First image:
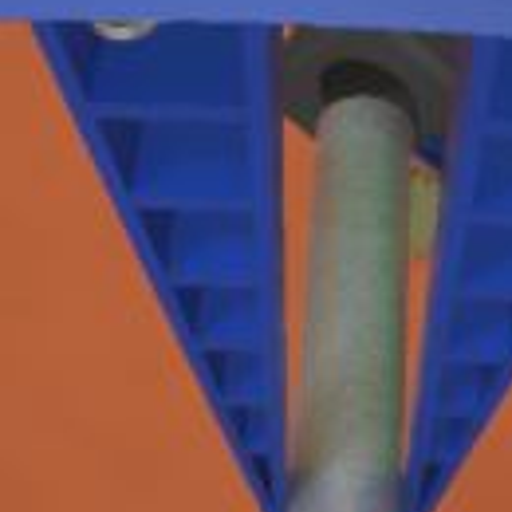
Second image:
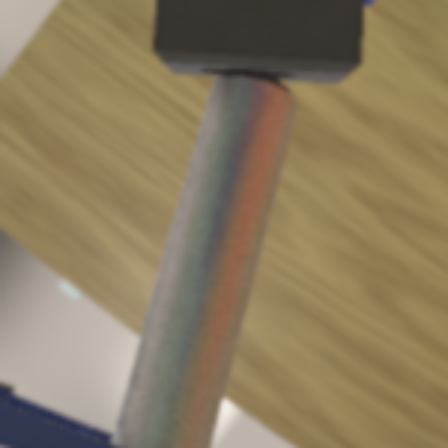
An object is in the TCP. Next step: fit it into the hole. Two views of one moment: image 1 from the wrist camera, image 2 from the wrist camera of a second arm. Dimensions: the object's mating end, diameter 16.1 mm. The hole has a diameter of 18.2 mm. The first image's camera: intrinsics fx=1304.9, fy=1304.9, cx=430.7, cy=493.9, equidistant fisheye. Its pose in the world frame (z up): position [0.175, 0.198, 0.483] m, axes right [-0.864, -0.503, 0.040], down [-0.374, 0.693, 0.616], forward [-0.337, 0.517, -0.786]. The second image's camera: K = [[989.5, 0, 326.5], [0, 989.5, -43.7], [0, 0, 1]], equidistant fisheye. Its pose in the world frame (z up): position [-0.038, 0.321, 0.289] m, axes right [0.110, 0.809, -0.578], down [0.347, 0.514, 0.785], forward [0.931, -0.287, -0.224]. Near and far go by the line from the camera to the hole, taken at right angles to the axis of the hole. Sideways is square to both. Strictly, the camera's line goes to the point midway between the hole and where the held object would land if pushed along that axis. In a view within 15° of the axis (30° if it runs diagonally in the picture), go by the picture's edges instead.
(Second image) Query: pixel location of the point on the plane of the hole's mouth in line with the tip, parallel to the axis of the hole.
[259, 73]
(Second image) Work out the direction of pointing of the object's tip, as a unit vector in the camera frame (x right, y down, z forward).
[0.22, -0.85, 0.48]
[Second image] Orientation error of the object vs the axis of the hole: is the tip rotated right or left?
Right
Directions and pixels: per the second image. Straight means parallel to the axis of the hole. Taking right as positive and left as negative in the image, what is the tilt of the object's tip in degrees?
11.3°
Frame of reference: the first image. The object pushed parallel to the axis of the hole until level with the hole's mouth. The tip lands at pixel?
[370, 112]
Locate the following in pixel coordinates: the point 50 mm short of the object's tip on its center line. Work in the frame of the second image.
[186, 352]
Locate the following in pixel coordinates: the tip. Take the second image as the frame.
[258, 85]
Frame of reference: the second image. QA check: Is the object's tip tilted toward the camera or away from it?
The tip is tilted 16.3° away from the camera.
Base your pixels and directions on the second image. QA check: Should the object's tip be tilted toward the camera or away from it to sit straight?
The tip should be tilted 16.3° toward the camera.
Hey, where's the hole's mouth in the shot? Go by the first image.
[367, 99]
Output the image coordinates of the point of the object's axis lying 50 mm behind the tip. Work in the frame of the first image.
[352, 369]
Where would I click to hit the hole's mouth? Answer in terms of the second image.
[248, 73]
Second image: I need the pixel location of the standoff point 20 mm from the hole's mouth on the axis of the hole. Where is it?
[242, 181]
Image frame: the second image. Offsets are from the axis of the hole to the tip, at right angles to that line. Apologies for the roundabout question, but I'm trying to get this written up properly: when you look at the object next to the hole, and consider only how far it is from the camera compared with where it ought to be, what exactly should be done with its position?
Move it farther from the camera
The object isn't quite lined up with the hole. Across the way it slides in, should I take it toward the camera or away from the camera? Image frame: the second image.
away
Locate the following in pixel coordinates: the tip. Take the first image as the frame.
[365, 120]
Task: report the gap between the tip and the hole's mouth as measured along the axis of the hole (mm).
2.2 mm
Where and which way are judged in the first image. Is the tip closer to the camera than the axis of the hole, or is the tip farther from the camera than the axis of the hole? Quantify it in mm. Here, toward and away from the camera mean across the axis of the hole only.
Farther, 2.6 mm
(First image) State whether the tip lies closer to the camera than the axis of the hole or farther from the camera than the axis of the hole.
Farther
